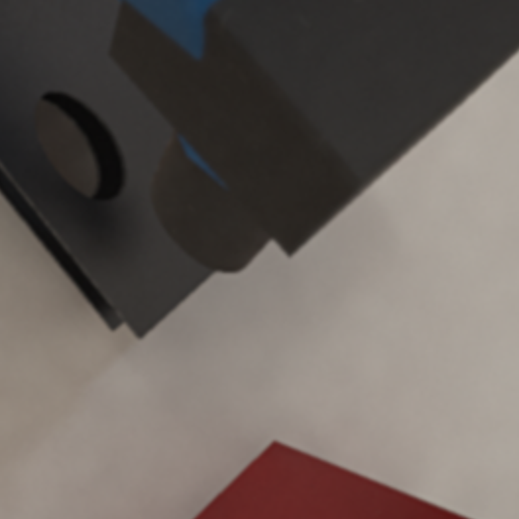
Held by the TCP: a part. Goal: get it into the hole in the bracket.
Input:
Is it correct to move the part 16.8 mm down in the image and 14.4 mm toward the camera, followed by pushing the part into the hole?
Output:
Not yet. That move goes the wrong way. Swing the part's rear end 18 degrees down in the image and 12 degrees away from the camera, pivoting on its tip. Shift the part 16.8 mm up in the image and 14.4 mm toward the camera. Then slide it straight in.
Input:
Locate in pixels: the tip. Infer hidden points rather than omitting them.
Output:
[200, 221]
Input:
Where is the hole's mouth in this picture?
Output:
[81, 146]
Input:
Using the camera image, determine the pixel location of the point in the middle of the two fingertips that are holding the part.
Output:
[267, 148]
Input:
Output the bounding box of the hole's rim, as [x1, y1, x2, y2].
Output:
[34, 91, 126, 200]
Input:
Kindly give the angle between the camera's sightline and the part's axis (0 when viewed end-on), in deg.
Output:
20 degrees
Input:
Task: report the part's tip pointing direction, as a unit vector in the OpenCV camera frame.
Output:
[-0.26, 0.15, 0.95]
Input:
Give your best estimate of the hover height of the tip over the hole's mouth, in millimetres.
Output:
29.5 mm
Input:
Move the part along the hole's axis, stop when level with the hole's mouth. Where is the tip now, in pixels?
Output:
[147, 219]
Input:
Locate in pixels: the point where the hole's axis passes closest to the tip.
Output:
[129, 140]
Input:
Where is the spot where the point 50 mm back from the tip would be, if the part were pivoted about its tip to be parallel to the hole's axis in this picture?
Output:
[324, 226]
